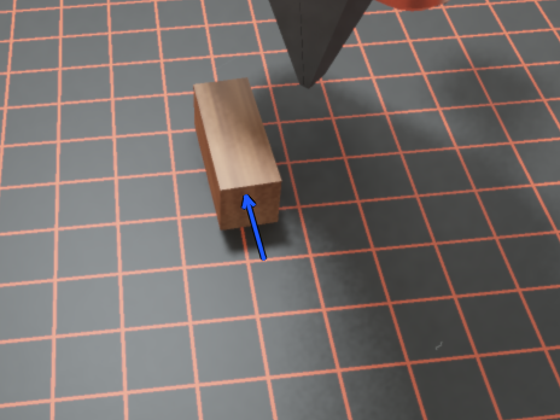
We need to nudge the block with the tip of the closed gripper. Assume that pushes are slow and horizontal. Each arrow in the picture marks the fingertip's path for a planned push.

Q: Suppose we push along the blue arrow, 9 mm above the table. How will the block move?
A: It slides along with almost no turn.
